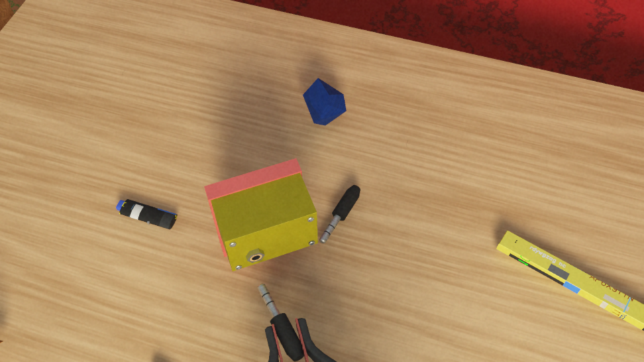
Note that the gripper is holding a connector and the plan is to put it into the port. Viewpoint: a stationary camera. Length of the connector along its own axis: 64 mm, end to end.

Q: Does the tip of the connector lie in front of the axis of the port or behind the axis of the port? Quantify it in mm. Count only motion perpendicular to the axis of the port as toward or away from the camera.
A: behind, 7.3 mm
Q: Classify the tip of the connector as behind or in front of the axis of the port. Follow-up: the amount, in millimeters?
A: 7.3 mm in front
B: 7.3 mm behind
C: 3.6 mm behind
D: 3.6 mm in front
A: B
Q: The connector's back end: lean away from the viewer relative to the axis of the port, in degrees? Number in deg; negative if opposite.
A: 1
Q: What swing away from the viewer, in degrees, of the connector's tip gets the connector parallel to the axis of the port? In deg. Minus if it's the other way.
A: 1
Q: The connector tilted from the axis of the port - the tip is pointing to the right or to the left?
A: left
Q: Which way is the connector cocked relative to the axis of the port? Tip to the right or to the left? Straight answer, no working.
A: left
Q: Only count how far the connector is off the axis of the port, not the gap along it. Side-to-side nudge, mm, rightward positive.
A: 3.6 mm
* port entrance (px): (256, 257)
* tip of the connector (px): (260, 285)
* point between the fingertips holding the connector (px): (285, 325)
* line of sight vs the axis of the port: 63°
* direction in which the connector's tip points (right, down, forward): [-0.47, -0.74, 0.48]
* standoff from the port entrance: 19.9 mm
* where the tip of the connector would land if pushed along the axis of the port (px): (253, 263)
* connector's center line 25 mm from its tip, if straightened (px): (270, 314)
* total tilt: 8°
